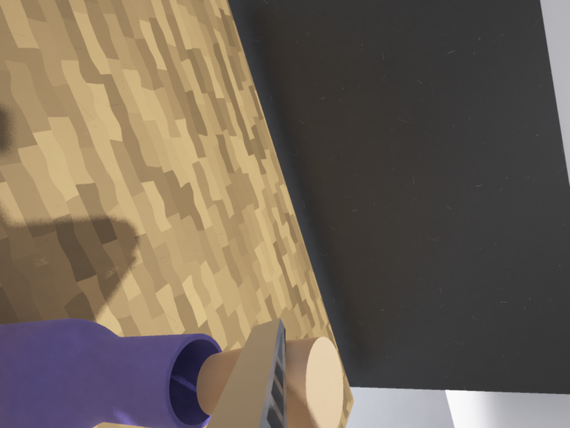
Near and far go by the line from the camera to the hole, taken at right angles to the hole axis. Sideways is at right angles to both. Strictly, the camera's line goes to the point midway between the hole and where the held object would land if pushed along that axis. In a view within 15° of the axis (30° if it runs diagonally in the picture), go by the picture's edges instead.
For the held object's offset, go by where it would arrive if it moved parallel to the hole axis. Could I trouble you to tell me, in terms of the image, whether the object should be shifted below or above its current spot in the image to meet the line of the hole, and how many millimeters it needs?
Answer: Above, 0.9 mm

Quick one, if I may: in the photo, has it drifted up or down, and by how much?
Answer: Down, 0.9 mm

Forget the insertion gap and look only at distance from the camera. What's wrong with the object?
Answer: Too far from the camera.
